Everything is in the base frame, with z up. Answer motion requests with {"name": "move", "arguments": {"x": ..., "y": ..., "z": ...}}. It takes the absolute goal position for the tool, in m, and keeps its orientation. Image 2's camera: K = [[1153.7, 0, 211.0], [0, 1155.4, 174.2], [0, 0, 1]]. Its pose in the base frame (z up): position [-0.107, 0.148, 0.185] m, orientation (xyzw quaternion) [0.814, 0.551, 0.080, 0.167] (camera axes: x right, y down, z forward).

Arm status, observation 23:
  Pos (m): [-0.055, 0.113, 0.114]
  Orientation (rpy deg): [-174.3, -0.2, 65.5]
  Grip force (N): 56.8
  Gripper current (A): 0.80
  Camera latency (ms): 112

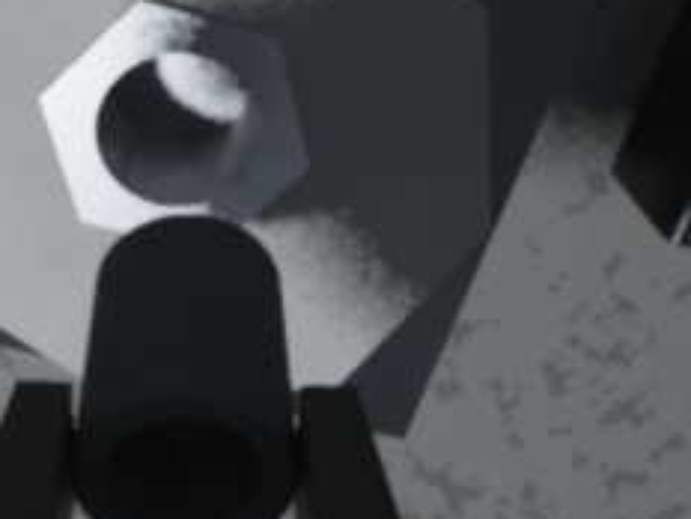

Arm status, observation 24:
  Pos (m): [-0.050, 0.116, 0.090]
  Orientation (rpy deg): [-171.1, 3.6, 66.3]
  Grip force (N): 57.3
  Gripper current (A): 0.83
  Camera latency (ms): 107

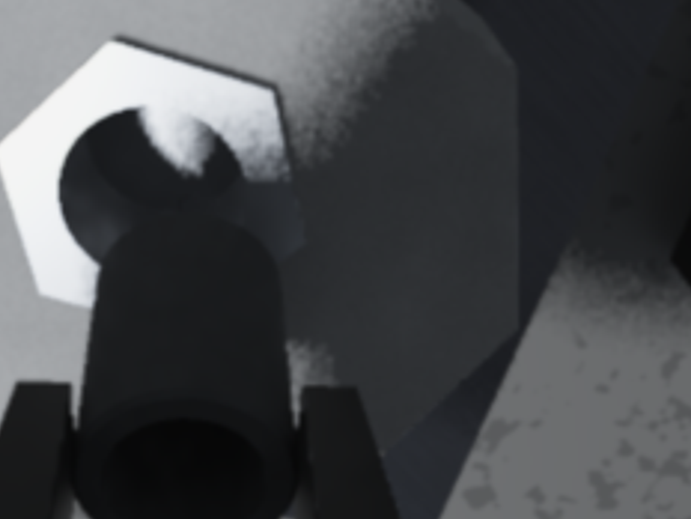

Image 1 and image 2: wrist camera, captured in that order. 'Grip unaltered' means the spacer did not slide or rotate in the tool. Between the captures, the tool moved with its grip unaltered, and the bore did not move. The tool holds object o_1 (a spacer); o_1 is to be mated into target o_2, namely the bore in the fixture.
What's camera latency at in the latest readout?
107 ms
